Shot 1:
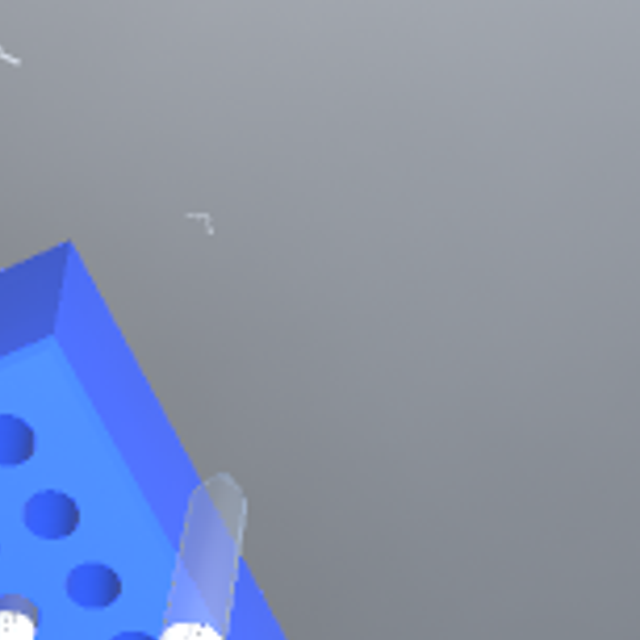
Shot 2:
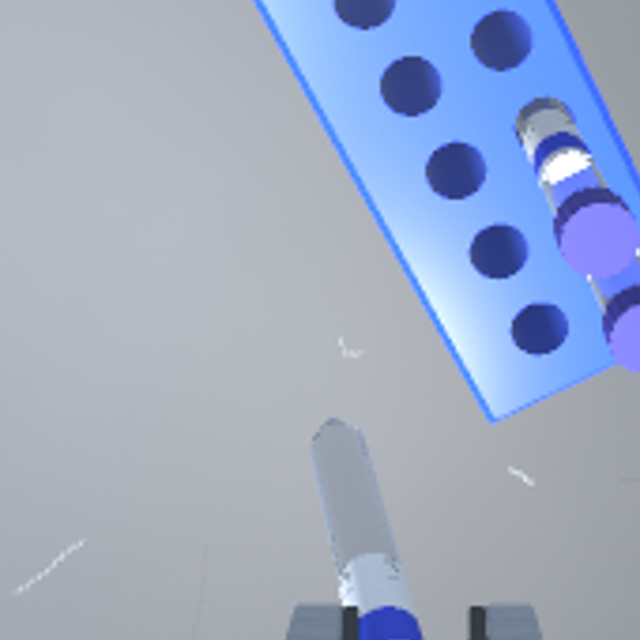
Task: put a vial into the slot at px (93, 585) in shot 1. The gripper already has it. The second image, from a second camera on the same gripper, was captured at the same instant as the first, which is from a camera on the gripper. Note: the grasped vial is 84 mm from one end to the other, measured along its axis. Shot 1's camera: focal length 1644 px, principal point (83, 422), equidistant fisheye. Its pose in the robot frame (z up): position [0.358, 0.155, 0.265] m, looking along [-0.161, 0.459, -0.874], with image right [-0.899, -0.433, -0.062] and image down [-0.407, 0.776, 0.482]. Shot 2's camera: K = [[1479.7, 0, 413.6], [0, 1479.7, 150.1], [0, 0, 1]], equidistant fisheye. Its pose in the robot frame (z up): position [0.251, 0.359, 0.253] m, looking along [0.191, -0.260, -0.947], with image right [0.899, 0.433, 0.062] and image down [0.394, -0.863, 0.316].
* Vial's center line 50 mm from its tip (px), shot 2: (381, 618)
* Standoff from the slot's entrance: 19 mm
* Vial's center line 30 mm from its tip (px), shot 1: (201, 595)
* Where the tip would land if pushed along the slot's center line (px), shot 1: (221, 415)
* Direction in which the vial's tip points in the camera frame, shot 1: [0.17, -0.48, 0.86]
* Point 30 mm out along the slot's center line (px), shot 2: (476, 244)

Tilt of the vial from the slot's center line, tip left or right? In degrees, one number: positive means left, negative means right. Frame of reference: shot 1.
-6

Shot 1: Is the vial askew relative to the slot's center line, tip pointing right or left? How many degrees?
Right, 6°
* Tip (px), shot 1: (223, 478)

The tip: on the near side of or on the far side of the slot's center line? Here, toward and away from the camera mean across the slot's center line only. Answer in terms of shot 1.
Near side

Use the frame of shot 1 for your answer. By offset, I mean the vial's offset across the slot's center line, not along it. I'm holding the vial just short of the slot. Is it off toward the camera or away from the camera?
It's off toward the camera.
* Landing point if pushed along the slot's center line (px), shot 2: (330, 366)
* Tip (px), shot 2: (332, 423)
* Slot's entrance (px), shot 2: (456, 171)

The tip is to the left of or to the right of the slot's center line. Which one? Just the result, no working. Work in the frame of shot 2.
Left

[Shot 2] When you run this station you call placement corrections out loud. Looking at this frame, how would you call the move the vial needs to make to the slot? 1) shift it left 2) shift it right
2
